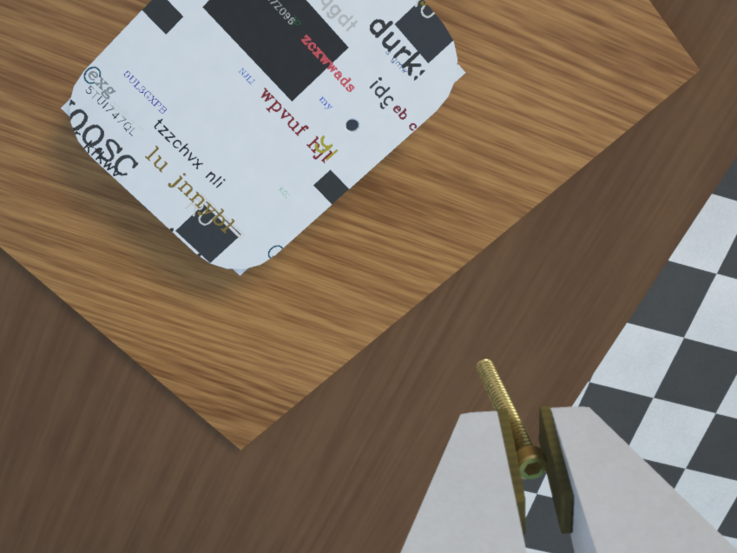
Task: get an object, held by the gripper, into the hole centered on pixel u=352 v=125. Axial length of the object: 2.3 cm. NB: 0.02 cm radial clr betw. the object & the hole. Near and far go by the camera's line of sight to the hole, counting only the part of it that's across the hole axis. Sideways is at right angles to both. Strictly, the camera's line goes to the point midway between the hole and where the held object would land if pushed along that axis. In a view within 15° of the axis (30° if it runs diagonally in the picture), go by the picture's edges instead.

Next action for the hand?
Swing the object's back end 9 degrees toward the camera, pivoting on its tip. Move the object 6.1 mm left and 28.1 mm toward the camera. Then slide it straight in.

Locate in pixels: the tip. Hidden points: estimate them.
(484, 365)

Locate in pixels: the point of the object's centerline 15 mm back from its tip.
(513, 427)

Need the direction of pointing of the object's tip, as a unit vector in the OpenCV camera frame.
[-0.10, -0.47, 0.88]

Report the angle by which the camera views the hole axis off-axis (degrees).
12

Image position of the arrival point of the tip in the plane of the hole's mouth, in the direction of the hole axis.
(411, 209)
